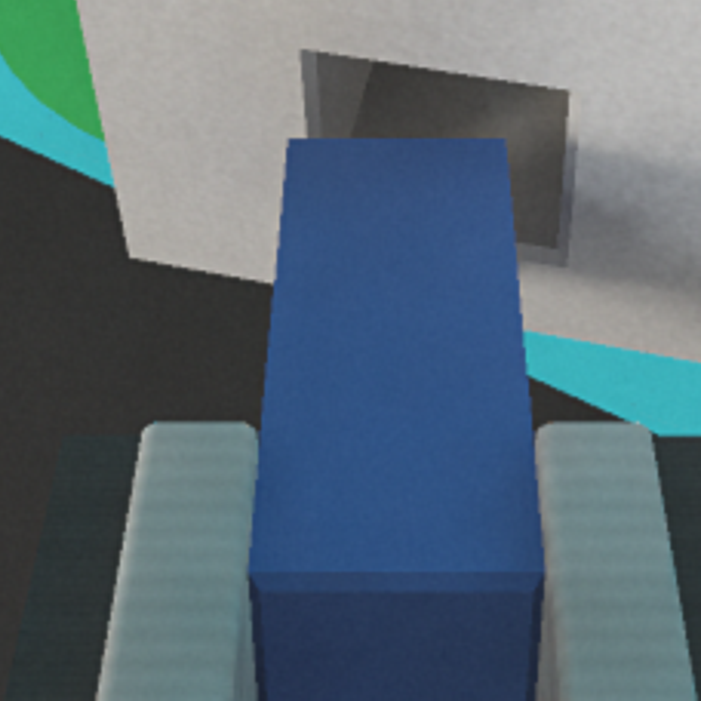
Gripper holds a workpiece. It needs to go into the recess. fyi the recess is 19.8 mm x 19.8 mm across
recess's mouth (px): (438, 162)
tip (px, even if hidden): (396, 212)
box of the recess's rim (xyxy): [312, 59, 568, 259]
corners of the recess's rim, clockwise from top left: (312, 59), (568, 99), (555, 259), (324, 218)
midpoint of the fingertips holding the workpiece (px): (396, 536)
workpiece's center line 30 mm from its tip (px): (396, 553)
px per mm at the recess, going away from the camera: 7.9
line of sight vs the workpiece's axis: 44°
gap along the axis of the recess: 0.30 cm
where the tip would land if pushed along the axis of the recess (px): (404, 182)
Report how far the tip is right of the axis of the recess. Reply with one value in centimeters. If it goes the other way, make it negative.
-0.22
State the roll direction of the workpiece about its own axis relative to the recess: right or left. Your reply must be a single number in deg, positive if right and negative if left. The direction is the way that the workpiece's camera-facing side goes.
0
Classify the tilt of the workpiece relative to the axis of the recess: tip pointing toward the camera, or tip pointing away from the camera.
away
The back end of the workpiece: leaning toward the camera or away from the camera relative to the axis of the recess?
toward
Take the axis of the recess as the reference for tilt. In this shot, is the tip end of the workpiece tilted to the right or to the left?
It's tilted to the left.
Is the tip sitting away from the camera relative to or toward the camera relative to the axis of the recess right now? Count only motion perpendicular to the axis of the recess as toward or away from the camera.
away
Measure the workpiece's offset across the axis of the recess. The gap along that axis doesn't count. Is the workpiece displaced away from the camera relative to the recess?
Yes
